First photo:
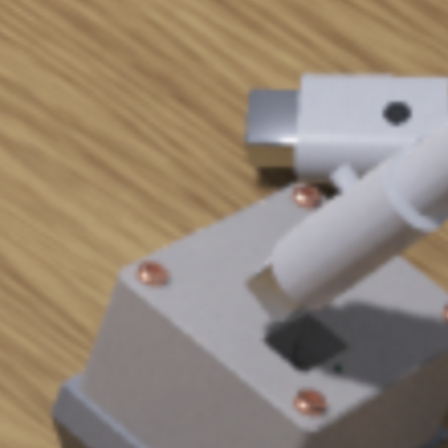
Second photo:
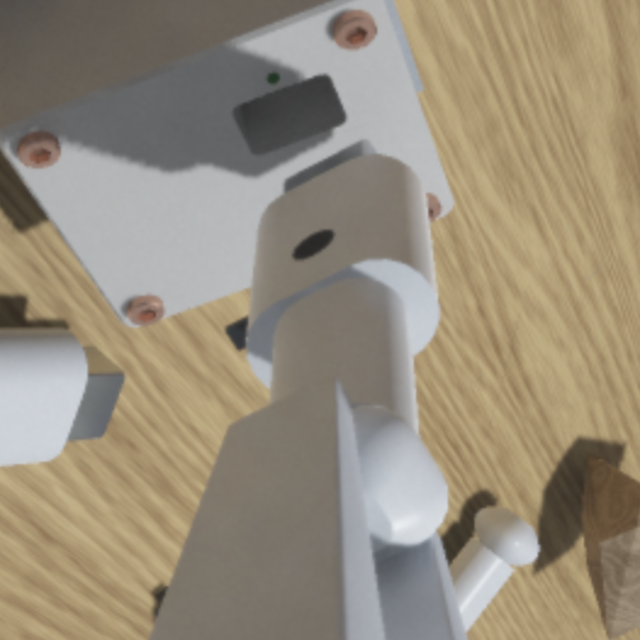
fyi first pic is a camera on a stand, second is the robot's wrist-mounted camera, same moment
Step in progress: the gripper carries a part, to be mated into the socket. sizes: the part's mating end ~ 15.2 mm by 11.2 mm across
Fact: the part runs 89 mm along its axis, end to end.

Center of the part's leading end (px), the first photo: (277, 289)
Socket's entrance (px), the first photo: (305, 343)
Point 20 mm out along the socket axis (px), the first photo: (335, 269)
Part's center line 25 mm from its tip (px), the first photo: (357, 232)
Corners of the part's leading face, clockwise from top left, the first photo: (243, 283), (278, 253), (310, 294), (276, 325)
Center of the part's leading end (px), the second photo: (341, 186)
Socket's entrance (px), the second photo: (290, 115)
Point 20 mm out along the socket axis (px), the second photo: (317, 210)
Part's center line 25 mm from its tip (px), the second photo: (341, 259)
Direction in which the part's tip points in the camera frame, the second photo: [0.01, -0.50, 0.87]
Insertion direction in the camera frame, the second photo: [-0.21, -0.78, 0.59]
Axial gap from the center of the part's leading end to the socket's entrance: 9.7 mm
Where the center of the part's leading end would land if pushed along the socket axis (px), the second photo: (328, 142)
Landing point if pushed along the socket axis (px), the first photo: (263, 324)
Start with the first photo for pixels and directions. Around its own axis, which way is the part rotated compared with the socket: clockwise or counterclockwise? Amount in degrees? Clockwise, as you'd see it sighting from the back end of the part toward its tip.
10 deg counterclockwise
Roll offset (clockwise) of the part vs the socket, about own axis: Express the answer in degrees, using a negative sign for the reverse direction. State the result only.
-10
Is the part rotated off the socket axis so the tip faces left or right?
Left
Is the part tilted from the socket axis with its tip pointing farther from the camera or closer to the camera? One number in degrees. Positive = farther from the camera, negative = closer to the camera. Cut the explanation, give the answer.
7
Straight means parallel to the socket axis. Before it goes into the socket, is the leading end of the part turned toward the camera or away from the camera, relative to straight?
away
